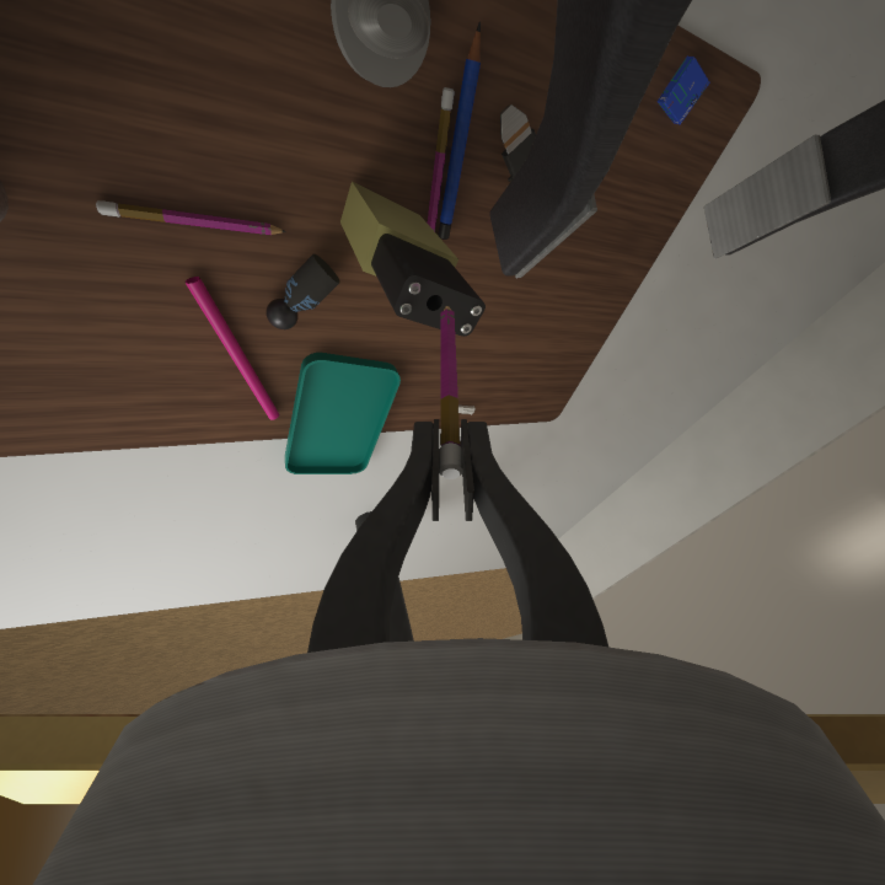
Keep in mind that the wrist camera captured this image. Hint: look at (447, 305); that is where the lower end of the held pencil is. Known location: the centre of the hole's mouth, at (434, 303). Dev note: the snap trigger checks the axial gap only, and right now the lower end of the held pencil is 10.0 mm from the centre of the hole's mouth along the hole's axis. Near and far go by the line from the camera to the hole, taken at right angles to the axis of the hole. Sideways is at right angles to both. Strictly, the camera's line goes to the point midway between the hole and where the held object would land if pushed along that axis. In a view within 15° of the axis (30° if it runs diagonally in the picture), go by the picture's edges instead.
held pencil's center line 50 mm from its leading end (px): (448, 367)
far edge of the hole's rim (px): (438, 308)
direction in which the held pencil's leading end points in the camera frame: [0.00, -0.74, 0.67]
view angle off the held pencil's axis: 28°
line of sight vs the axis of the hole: 33°
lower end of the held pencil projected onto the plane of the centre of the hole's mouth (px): (440, 296)

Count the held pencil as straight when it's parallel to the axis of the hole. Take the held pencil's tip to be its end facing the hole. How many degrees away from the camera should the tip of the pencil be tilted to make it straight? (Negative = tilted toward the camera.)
-11°

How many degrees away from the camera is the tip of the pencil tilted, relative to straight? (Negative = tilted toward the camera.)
11°

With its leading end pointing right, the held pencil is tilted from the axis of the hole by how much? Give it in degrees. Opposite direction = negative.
16

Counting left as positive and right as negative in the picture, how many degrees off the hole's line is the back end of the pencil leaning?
16°

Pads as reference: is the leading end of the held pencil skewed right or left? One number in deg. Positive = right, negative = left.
0
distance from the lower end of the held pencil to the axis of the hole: 5 mm
